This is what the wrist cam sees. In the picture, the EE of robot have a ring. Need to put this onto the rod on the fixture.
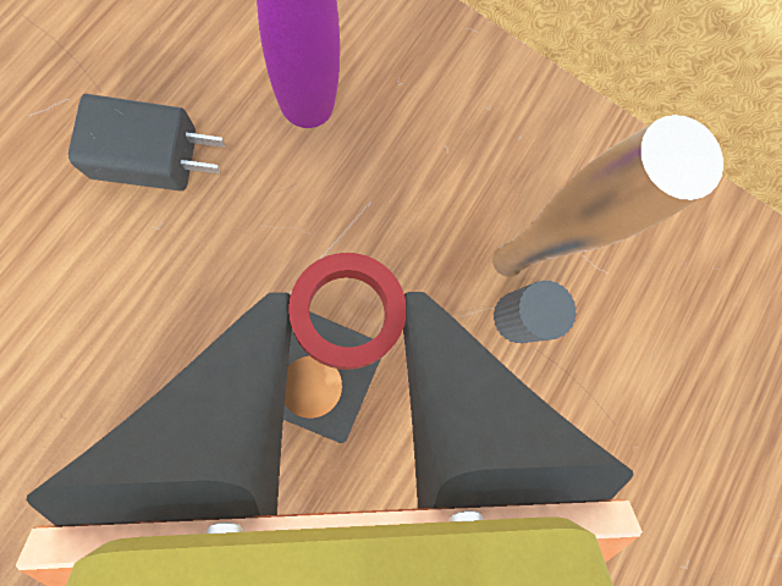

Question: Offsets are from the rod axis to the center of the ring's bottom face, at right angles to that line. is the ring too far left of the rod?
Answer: no
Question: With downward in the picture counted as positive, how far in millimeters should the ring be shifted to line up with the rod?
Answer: +19.2 mm
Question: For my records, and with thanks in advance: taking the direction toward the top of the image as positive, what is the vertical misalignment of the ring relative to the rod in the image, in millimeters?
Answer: +19.2 mm
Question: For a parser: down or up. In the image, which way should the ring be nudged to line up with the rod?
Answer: down
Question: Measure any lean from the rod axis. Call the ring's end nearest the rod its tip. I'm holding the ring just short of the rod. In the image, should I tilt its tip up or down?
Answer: Up
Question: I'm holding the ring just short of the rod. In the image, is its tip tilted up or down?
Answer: Down
